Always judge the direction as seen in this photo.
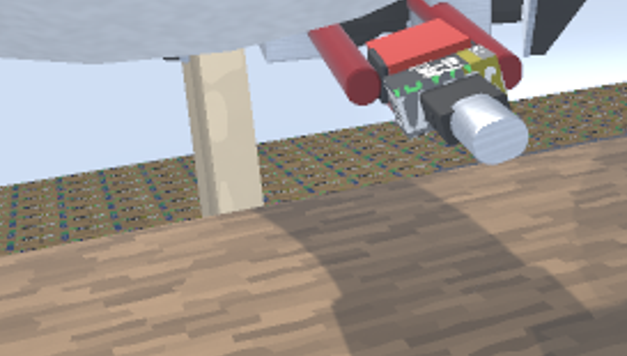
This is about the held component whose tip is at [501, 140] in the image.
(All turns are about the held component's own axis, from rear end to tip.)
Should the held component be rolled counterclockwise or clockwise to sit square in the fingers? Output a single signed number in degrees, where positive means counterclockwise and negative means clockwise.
-14
